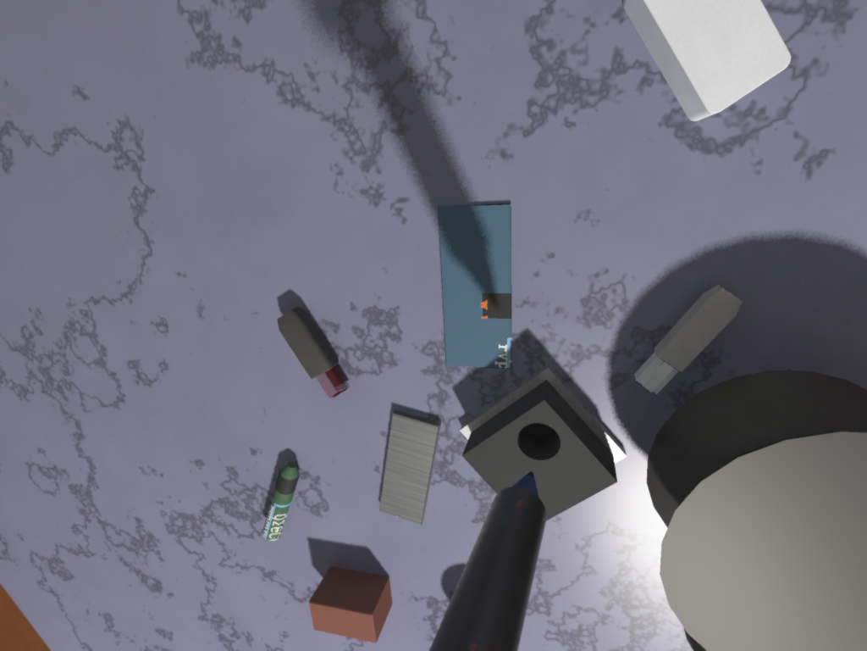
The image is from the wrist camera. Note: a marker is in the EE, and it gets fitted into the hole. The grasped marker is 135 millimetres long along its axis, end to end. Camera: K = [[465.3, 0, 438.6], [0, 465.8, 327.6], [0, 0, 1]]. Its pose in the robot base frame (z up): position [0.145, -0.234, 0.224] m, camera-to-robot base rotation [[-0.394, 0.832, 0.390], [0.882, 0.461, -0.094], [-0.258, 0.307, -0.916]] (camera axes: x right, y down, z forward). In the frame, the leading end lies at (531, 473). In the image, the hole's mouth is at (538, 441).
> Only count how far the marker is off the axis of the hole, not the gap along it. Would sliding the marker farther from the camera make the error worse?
No
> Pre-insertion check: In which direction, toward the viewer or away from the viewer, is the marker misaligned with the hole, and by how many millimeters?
Toward the viewer, 5 mm
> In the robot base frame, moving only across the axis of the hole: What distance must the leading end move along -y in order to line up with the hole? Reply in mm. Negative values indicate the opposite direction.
-3
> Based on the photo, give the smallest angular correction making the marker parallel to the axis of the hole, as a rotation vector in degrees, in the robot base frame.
[-7, 4, 0]
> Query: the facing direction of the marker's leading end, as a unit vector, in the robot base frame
[0.06, 0.12, -0.99]
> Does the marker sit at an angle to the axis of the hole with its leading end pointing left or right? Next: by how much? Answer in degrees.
right, 5°
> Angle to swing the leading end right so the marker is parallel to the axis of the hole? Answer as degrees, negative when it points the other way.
-5
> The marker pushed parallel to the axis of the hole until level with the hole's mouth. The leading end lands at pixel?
(536, 432)
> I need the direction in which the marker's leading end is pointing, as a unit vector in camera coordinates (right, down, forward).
[0.34, -0.19, 0.92]
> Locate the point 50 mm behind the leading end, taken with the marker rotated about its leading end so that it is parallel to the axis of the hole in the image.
(518, 571)
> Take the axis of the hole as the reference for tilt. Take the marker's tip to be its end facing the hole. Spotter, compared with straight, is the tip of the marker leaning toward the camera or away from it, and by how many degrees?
Away from the camera, 6°
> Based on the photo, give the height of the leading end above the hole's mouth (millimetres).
33 mm
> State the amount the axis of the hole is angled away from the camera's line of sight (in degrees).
32°
